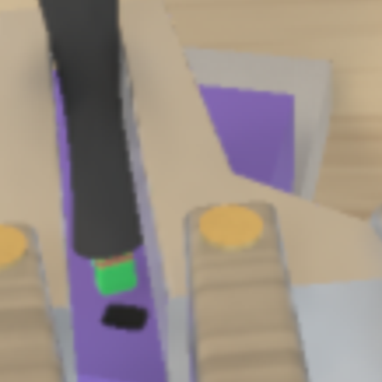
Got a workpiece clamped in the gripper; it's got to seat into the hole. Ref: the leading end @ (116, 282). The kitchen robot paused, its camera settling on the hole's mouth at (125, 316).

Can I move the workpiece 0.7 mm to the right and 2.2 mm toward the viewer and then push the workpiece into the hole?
No. Swing the workpiece's tail end 2 degrees to the right and 3 degrees away from the viewer, pivoting on its leading end. Roll it 30 degrees clockwise, as seen from its tail end. Then make that move, and push it straight in.

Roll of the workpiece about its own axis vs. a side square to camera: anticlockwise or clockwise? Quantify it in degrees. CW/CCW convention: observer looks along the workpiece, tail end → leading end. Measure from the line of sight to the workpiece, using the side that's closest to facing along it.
Can't tell exactly from this view: probably between 4 degrees clockwise and 27 degrees anticlockwise. A closer look or another angle would help.

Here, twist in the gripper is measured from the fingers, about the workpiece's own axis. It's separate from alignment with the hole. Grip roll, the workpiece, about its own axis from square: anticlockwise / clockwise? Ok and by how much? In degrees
Unclear from this view: probably between 14 degrees clockwise and 17 degrees anticlockwise. A closer look or another angle would help.
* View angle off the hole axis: 46 degrees
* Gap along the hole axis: 3.1 mm
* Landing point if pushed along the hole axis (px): (117, 303)
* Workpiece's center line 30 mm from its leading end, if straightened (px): (99, 57)
